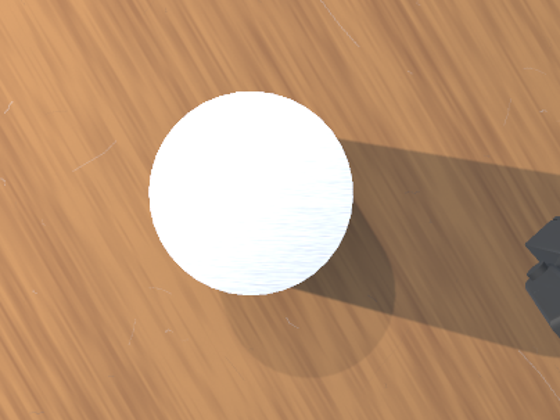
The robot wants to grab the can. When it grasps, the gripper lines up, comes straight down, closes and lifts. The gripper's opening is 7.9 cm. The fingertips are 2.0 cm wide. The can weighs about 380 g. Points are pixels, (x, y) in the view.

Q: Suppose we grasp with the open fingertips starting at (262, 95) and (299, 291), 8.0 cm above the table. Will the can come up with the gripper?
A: Yes
